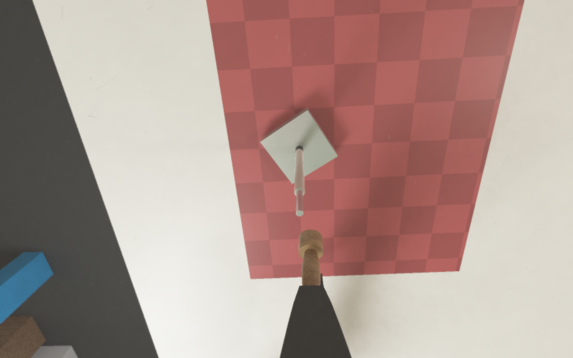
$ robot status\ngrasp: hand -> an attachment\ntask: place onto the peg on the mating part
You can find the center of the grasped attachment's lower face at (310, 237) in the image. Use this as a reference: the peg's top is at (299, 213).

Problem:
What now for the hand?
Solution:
Swing the attachment's back end 10 degrees closer to the camera, pivoting on its leading end. Shift the attachment 6.7 mm left and 0.8 mm closer to the camera. Then slide it straight on.
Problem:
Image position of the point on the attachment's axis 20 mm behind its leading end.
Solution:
(310, 264)
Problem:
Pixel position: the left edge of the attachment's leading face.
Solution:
(299, 237)
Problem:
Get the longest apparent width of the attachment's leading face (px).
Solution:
23
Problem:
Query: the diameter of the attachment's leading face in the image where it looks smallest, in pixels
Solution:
16
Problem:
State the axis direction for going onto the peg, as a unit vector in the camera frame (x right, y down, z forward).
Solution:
[0.00, -0.42, 0.91]
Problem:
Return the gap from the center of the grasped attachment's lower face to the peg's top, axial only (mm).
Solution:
26.8
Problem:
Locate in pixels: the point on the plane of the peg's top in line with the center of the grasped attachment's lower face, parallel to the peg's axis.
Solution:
(309, 214)
